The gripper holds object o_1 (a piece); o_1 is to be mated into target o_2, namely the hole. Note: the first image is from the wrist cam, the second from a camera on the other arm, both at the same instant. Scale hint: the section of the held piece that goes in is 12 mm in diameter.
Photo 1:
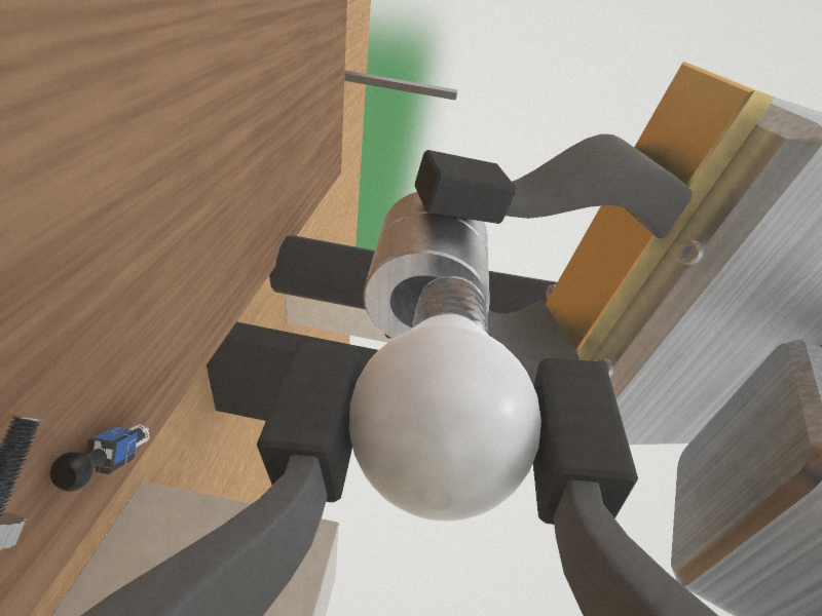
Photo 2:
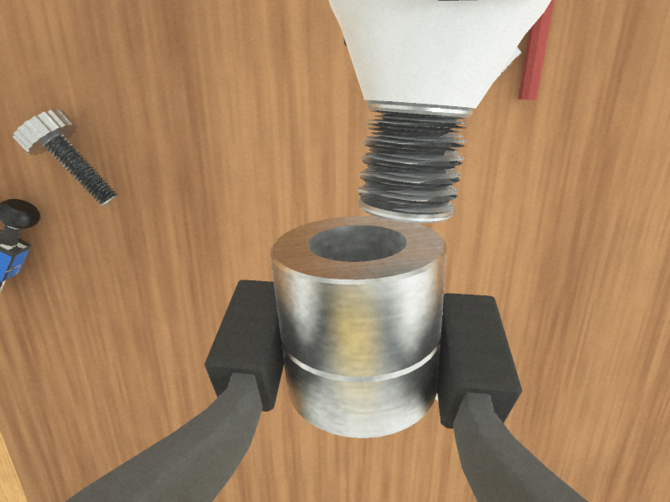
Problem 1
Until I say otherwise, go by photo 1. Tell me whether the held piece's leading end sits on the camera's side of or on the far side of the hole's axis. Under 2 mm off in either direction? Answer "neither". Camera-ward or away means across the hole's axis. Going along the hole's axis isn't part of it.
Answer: camera's side

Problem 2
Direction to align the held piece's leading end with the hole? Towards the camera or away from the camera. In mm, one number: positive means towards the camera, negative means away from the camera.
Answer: -5.1

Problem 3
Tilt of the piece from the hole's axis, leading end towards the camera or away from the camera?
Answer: away

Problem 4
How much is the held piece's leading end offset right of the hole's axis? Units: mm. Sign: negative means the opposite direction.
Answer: 4.7

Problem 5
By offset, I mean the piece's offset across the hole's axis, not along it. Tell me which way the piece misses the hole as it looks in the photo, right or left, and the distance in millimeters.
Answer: Right, 4.7 millimeters
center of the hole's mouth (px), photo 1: (425, 304)
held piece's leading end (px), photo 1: (451, 304)
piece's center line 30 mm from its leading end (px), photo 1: (441, 442)
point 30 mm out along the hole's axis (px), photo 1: (408, 442)
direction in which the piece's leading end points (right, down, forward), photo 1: [0.11, -0.55, 0.83]
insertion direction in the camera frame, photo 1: [0.10, -0.65, 0.76]
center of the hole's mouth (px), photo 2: (356, 241)
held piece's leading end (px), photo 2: (404, 209)
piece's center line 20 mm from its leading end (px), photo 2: (430, 20)
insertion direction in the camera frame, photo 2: [0.05, 0.92, 0.39]
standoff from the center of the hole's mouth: 5.4 mm
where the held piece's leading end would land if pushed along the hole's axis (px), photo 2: (403, 250)
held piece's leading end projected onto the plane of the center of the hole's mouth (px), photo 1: (452, 285)
